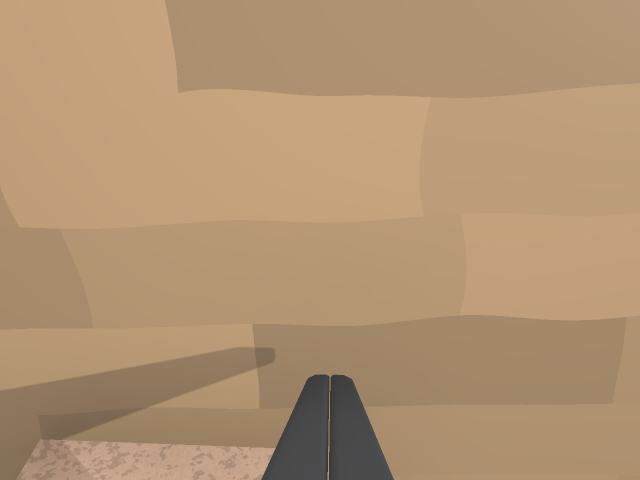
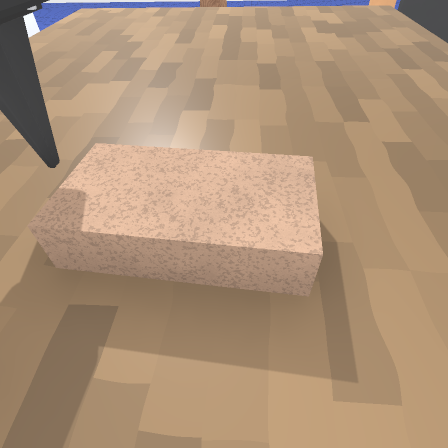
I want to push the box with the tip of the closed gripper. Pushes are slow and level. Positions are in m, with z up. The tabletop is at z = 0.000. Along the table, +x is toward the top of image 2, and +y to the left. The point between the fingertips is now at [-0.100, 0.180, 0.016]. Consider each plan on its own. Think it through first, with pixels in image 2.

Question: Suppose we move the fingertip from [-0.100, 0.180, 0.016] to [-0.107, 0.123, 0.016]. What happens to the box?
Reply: Center of mass: [189, 210]
Path: [54, 165] to [131, 169]
Looking along the push, its line passes 0.038 m left of the center of mass.
Pushing on the left turns it clockwise.
Answer: It slides, and turns clockwise by about 5° (seen from above).

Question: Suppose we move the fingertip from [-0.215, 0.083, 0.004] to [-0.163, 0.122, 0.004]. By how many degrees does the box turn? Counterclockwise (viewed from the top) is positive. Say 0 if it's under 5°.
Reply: Center of mass: [189, 210]
Path: [171, 319] to [116, 239]
Looking along the push, its line passes 0.042 m left of the center of mass.
Pushing on the left turns it clockwise.
Answer: -23
